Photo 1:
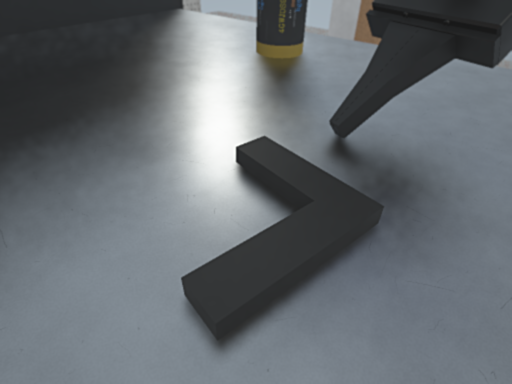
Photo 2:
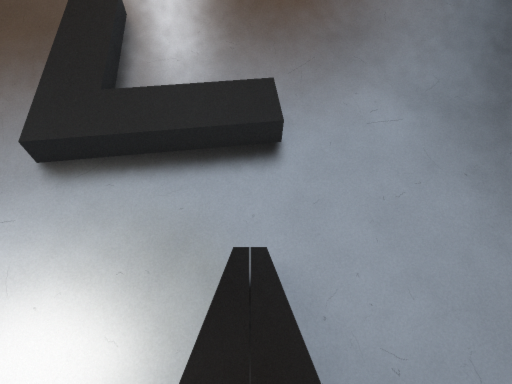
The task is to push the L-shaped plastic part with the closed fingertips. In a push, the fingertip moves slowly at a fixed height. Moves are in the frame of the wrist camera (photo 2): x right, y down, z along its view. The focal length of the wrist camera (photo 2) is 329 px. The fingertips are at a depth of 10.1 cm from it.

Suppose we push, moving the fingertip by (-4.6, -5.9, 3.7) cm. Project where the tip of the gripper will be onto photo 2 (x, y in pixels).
(141, 109)

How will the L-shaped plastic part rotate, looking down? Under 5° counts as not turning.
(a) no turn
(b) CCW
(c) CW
a

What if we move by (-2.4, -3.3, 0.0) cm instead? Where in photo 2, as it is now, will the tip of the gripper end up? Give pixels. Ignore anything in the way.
(170, 163)

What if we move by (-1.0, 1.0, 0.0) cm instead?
(216, 302)
